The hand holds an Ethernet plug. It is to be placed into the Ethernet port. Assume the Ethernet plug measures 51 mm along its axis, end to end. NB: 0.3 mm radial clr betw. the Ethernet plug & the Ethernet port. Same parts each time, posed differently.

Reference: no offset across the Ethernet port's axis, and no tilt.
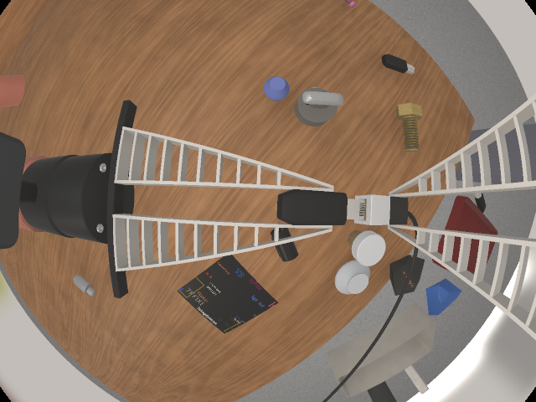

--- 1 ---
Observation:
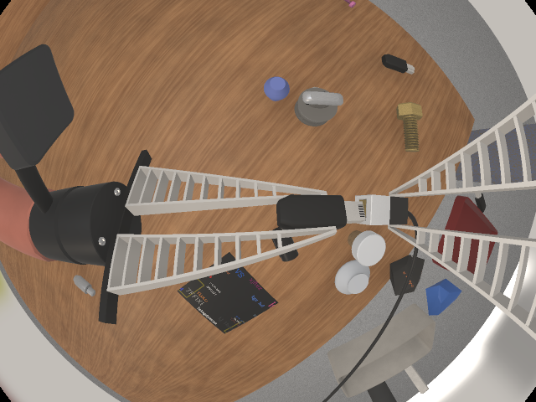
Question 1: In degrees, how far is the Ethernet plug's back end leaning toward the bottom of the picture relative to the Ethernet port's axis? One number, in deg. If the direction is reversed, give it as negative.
2.2
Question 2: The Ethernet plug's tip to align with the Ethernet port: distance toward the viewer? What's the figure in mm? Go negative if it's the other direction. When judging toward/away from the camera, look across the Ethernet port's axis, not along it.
0
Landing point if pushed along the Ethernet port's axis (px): (362, 212)
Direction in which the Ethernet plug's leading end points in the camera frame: [0.99, 0.01, 0.14]

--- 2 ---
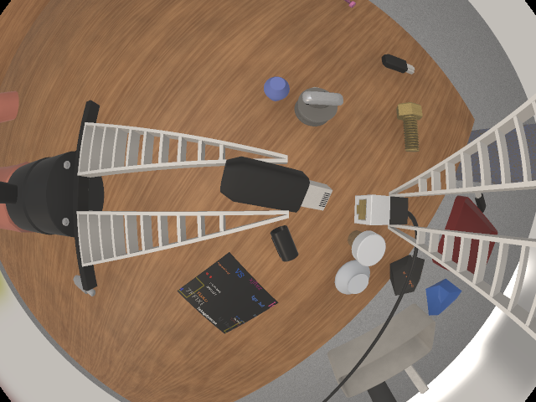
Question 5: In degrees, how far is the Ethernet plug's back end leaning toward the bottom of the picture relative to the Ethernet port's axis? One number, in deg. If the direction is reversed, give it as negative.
-7.5
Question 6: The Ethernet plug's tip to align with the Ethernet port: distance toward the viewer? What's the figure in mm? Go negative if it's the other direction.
-7
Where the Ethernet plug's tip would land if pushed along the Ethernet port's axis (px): (370, 200)
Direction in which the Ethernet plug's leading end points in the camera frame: [0.94, 0.17, 0.31]

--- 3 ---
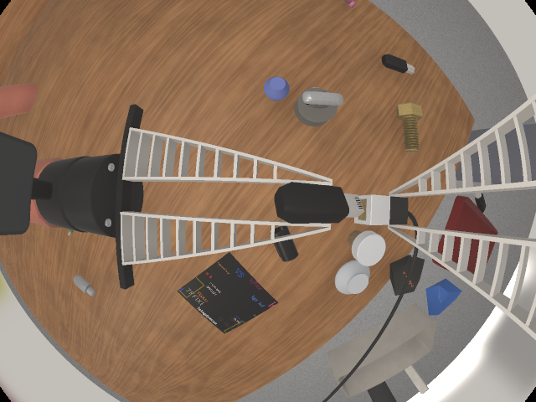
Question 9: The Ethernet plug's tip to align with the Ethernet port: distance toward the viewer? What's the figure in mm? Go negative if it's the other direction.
0
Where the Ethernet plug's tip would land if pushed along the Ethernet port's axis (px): (362, 206)
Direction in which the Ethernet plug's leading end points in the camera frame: [0.94, 0.05, 0.33]

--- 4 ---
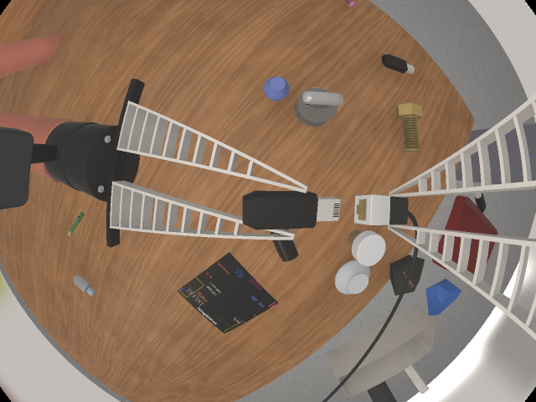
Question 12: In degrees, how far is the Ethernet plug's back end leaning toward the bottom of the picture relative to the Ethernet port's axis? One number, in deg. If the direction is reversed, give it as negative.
2.6
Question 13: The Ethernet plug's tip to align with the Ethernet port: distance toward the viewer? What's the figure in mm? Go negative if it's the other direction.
-1
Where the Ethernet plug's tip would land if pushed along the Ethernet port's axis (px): (363, 209)
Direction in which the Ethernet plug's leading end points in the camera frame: [0.98, 0.00, 0.18]

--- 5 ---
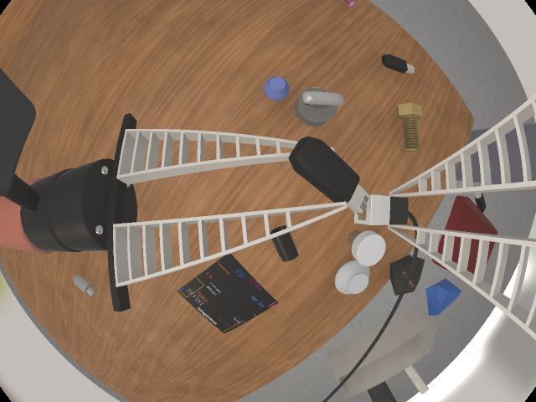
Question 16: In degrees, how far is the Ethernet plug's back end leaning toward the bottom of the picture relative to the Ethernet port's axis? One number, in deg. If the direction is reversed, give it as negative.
-29.2
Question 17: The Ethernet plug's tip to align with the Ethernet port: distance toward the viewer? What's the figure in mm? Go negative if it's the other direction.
-4
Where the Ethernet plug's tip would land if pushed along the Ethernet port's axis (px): (366, 204)
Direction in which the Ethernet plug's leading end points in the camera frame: [0.79, 0.53, 0.32]

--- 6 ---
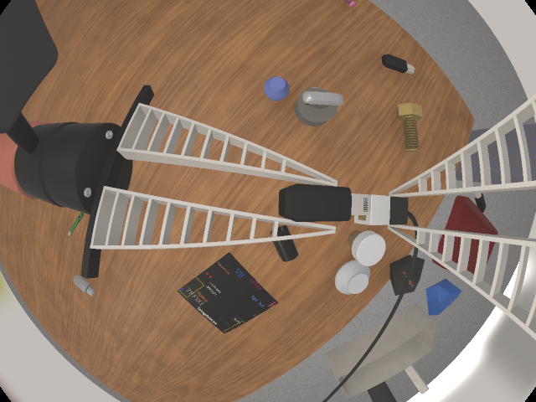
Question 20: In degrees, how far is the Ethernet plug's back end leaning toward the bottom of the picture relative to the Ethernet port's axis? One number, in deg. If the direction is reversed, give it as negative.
0.9
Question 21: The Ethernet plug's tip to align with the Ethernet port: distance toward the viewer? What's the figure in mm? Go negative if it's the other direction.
-4
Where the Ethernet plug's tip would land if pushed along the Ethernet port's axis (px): (366, 205)
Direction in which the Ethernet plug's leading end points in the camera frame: [0.97, 0.03, 0.24]

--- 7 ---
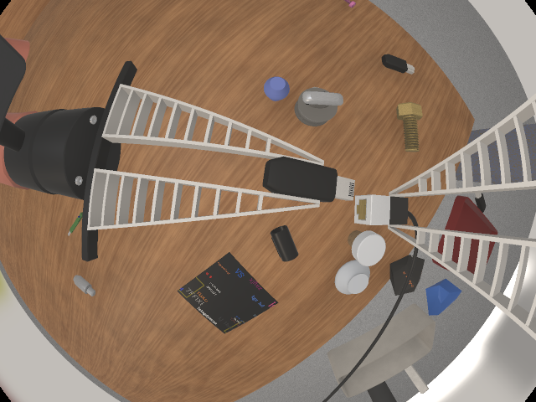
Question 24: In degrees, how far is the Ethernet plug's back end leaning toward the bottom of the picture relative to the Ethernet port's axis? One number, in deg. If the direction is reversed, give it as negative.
-5.7
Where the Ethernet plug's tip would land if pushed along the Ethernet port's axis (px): (363, 191)
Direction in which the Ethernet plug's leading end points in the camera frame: [0.95, 0.14, 0.27]
